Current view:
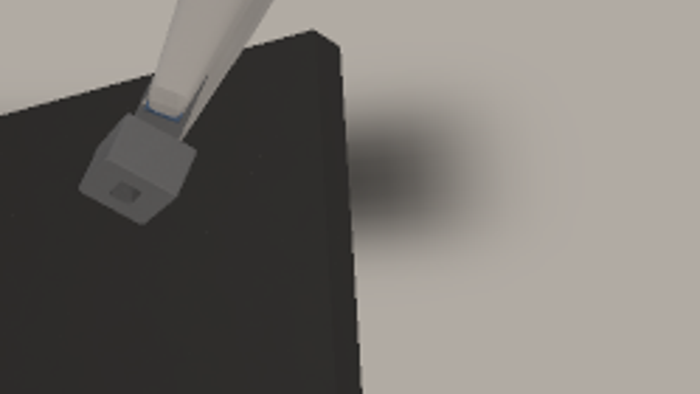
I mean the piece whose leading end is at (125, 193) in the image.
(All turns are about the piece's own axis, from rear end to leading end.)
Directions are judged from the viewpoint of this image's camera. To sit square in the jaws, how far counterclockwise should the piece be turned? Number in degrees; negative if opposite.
14

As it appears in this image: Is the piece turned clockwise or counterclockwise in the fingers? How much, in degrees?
14° clockwise

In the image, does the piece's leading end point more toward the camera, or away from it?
toward

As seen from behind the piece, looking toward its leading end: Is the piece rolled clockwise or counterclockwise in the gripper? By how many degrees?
14° counterclockwise
